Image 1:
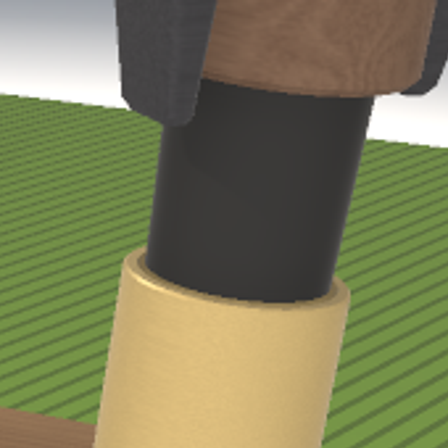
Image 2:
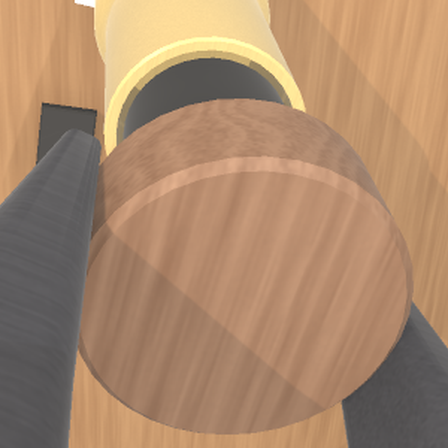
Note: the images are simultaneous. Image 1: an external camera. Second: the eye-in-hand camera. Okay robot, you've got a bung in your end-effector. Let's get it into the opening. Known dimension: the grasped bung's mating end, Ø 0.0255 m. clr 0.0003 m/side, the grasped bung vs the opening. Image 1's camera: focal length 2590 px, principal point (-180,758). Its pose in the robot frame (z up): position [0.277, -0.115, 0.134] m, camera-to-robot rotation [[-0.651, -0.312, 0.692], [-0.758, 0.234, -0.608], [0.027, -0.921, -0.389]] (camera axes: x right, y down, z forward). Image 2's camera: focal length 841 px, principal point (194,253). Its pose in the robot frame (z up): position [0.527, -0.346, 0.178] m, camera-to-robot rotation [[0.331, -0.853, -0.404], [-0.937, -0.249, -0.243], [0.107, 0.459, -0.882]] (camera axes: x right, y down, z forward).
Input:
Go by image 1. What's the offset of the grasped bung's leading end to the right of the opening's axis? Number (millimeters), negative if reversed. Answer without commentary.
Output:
0.0
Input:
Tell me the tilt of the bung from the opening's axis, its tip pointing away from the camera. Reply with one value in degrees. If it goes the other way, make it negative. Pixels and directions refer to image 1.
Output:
0
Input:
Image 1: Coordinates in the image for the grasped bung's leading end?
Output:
(237,273)
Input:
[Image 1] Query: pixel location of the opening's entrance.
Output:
(237,274)
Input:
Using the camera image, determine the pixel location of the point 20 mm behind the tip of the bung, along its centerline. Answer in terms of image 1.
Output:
(265,119)
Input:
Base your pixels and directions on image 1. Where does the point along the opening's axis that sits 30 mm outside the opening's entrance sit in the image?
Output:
(279,39)
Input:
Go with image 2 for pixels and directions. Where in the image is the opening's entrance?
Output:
(206,137)
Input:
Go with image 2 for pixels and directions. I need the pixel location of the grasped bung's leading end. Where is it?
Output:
(206,137)
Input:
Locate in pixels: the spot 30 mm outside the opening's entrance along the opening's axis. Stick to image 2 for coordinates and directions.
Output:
(230,250)
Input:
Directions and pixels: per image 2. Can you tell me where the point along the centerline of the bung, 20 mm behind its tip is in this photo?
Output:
(221,207)
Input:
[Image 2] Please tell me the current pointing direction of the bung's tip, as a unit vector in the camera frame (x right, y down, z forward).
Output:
[-0.08, -0.55, 0.83]
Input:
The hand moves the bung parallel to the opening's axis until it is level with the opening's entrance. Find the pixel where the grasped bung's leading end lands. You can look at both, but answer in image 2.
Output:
(206,137)
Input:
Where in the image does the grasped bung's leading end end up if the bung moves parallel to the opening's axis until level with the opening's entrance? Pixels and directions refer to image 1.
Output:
(237,274)
